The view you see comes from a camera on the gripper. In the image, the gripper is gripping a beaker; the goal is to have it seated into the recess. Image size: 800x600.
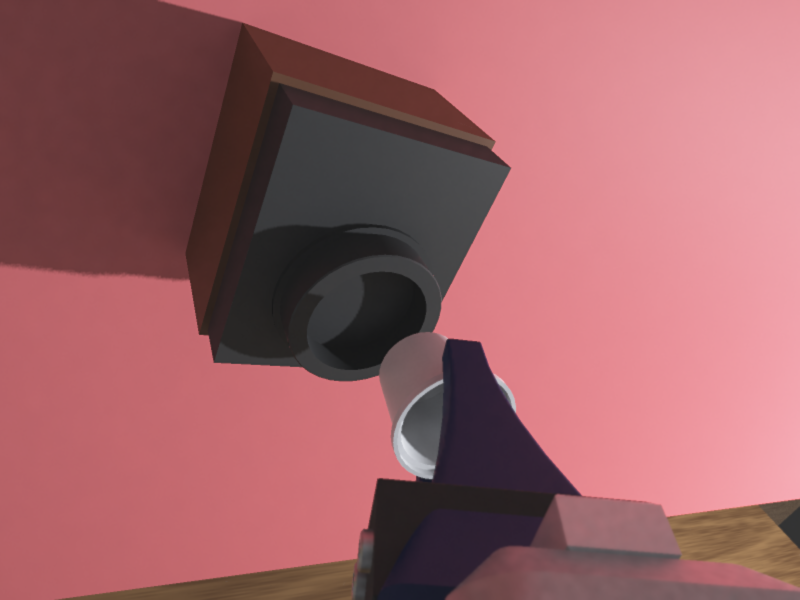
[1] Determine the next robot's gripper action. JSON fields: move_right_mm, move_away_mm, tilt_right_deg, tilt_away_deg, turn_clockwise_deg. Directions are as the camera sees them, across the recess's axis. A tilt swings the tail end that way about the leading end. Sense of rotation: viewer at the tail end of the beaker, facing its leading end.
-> {"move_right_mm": -6.7, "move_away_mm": -6.3, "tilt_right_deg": -1, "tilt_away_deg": 11, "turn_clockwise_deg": 0}
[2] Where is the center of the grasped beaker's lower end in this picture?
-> x=419, y=368
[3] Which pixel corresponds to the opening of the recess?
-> x=368, y=323
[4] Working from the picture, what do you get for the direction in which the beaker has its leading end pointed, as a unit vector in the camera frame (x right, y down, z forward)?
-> [-0.31, -0.45, 0.84]
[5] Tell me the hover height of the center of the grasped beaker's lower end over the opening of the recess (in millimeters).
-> 18.3 mm
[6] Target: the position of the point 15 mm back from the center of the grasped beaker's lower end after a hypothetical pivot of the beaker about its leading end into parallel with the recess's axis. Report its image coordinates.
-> x=441, y=408
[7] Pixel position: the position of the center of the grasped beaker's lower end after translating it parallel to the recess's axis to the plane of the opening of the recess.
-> x=396, y=326
